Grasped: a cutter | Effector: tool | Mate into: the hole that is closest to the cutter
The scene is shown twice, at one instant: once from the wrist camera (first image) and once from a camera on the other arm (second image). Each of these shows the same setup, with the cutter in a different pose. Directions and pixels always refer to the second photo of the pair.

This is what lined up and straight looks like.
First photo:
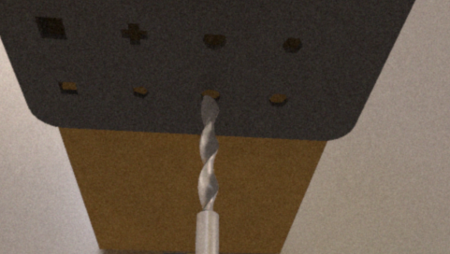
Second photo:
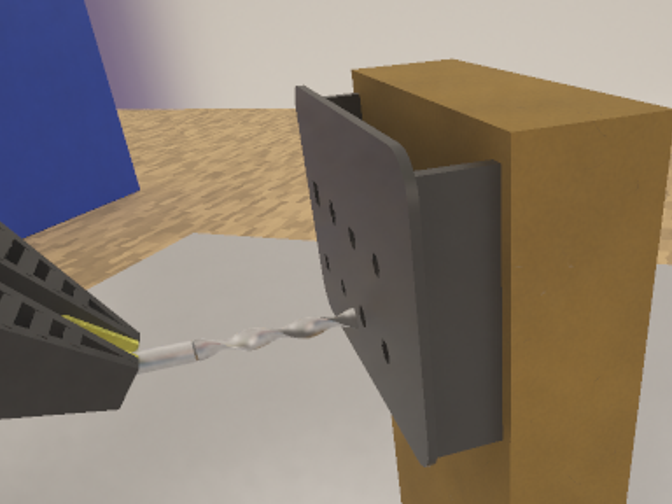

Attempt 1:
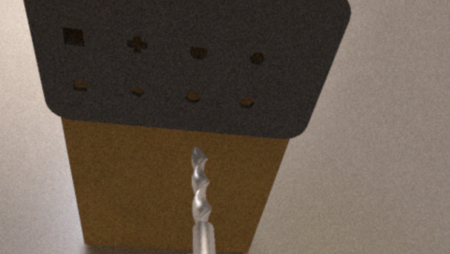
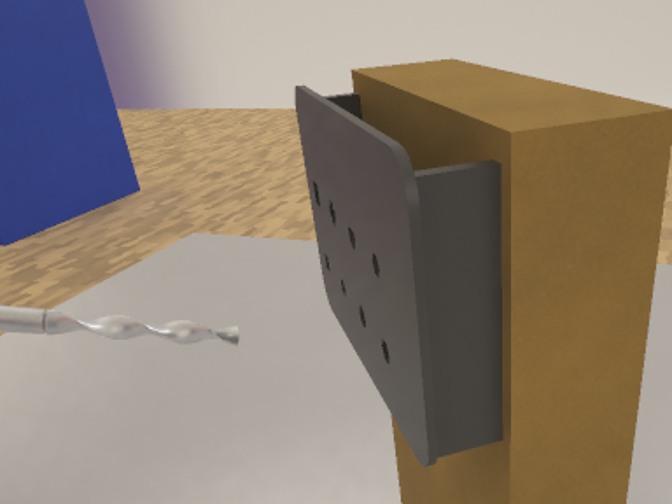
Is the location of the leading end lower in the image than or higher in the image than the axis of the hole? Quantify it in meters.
higher, 0.0011 m
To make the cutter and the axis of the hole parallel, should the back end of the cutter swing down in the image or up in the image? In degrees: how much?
down, 16°
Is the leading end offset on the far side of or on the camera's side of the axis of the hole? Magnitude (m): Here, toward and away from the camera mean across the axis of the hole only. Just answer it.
camera's side, 0.0030 m
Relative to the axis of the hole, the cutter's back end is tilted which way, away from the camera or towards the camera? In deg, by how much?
towards, 9°
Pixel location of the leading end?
x=237, y=336
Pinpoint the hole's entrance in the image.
x=362, y=316

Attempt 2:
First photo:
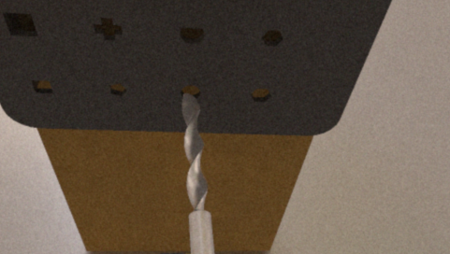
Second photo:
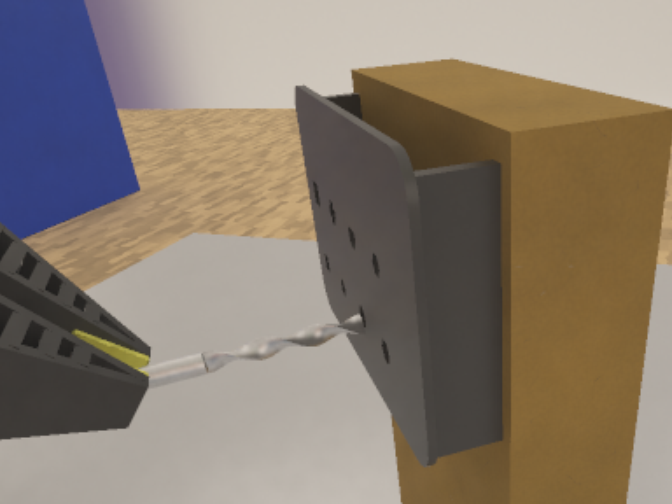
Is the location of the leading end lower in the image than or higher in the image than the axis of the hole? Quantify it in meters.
lower, 0.0015 m
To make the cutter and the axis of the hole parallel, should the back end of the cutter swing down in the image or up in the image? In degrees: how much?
up, 2°
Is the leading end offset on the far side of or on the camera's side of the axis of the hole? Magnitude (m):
far side, 0.0008 m
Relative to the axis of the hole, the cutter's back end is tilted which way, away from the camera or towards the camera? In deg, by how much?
towards, 3°
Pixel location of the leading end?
x=362, y=323
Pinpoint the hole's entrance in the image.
x=362, y=316
